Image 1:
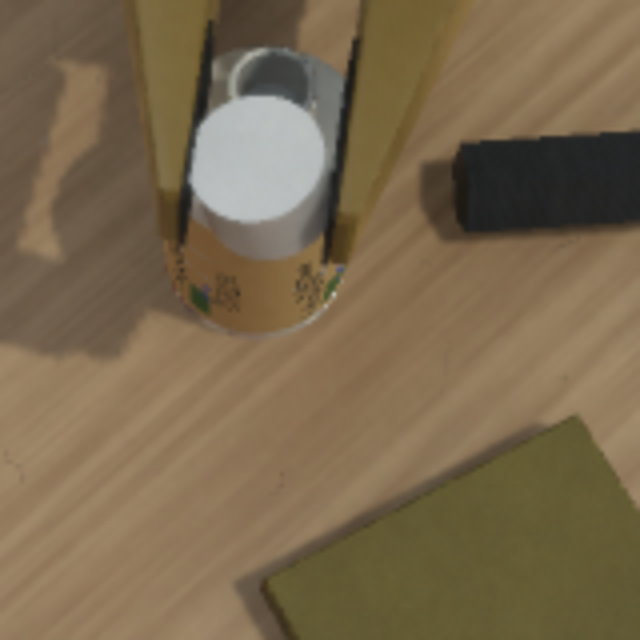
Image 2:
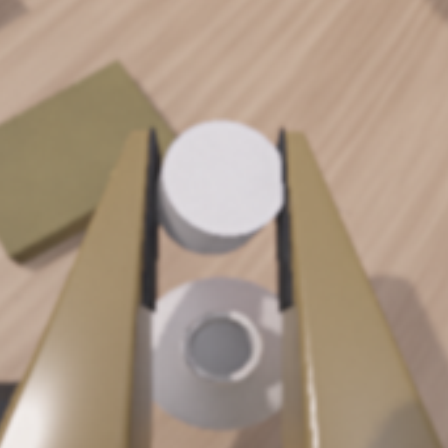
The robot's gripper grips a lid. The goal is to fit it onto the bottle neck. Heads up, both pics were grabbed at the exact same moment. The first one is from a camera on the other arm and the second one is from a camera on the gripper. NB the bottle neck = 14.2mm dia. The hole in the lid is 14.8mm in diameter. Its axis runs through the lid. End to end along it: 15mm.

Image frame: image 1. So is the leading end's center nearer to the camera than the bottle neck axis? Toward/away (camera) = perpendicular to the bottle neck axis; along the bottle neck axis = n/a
yes
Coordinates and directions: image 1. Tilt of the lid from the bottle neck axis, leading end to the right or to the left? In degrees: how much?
11° right
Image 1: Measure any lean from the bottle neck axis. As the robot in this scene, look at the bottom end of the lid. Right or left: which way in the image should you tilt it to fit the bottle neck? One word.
left
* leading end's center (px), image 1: (270, 199)
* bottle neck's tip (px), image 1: (272, 86)
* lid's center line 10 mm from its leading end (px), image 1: (260, 171)
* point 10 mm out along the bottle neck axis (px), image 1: (276, 56)
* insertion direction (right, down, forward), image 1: [0.04, 0.32, 0.95]
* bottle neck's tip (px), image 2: (222, 346)
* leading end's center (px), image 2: (209, 204)
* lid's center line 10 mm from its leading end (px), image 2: (220, 186)
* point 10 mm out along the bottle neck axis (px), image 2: (222, 342)
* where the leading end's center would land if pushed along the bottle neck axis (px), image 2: (210, 224)
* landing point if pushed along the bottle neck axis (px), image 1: (266, 231)
